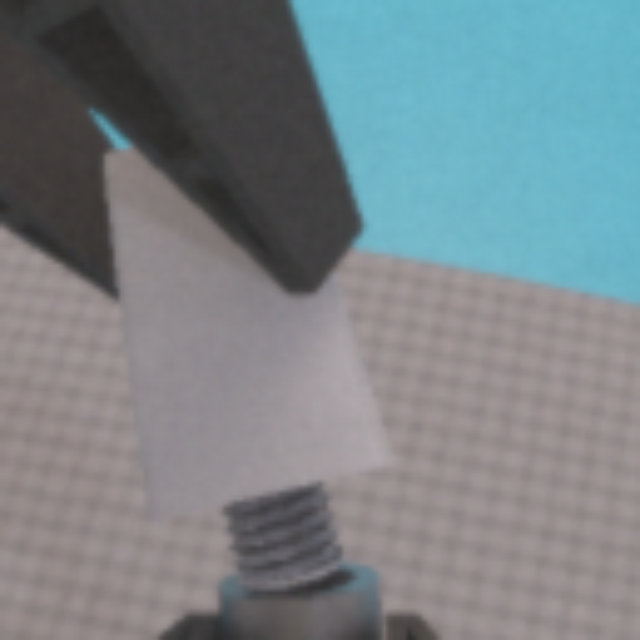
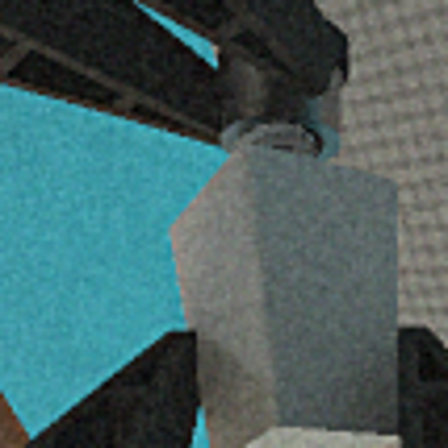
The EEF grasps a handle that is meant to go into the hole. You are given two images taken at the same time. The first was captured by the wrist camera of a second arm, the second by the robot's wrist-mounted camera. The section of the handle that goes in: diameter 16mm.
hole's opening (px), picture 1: (298, 579)
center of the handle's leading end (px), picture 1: (292, 573)
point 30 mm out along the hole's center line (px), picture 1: (285, 369)
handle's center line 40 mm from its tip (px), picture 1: (227, 295)
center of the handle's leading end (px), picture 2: (274, 145)
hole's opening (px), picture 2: (280, 143)
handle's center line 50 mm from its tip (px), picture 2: (298, 390)
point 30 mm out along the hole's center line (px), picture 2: (277, 289)
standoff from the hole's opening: 1.3 mm
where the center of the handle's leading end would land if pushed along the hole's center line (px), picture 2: (275, 139)
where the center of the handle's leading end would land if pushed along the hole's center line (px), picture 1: (292, 582)

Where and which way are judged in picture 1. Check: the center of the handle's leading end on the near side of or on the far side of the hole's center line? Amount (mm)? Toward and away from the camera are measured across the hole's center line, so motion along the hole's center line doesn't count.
near side, 1.8 mm

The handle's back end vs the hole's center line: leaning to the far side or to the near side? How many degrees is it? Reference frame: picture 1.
far side, 1 deg

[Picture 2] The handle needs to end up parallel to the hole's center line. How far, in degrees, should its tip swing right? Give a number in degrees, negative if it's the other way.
6

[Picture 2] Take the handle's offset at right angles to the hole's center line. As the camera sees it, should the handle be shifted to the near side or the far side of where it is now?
the far side

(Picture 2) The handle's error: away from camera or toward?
Toward the camera.
